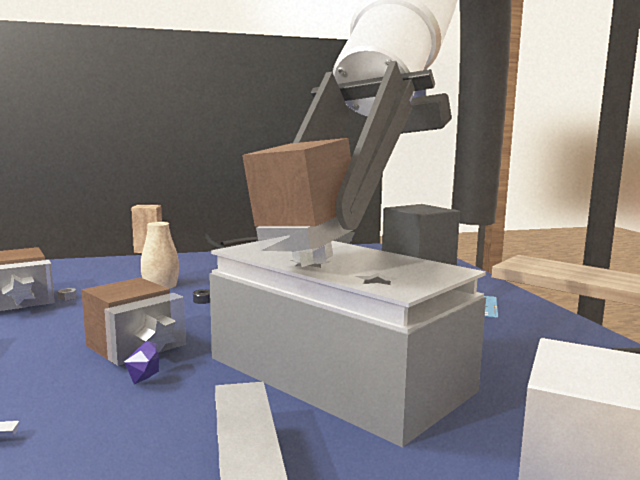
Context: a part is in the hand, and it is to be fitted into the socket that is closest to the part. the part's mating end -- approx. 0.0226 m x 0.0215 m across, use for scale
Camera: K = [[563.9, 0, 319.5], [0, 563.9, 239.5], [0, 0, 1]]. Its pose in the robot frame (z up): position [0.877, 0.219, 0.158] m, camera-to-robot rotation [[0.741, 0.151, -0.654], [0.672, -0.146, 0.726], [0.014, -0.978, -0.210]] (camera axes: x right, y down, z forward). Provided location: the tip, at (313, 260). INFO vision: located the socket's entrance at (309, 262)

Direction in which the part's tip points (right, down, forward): [0.14, 0.96, 0.24]
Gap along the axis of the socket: 3.6 mm
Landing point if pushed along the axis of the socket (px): (313, 266)
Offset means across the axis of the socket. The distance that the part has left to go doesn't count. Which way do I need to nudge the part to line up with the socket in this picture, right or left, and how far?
Left, 2.3 mm
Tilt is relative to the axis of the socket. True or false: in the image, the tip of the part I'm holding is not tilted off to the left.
True
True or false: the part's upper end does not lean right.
true
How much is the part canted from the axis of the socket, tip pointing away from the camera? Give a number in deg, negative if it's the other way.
+2
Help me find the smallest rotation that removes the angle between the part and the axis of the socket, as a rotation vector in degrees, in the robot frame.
[-7, 5, 0]
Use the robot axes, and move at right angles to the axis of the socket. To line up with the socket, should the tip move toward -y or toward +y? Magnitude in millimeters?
5.4 mm +y
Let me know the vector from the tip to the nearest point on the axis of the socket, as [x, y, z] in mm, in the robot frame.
[-8.1, 5.4, 0.0]
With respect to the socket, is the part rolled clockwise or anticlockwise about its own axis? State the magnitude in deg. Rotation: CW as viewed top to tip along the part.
9° anticlockwise
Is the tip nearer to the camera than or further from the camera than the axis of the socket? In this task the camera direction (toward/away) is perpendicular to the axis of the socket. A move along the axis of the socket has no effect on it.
Nearer
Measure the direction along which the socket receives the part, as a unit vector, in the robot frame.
[0.00, 0.00, -1.00]
